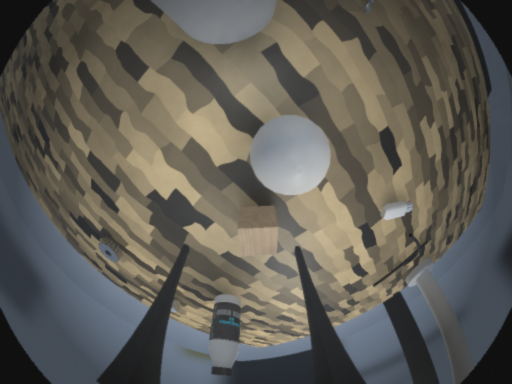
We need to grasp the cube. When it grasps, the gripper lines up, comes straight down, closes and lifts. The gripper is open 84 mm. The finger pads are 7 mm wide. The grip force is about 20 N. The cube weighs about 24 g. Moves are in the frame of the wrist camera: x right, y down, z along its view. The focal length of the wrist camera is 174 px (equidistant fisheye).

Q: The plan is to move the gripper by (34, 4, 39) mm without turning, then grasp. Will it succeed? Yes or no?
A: Yes

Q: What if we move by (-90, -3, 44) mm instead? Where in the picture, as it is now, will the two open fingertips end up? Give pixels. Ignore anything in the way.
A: (136, 226) and (199, 231)

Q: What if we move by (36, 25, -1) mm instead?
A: (234, 279) and (333, 273)

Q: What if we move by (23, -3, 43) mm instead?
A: (225, 232) and (307, 231)
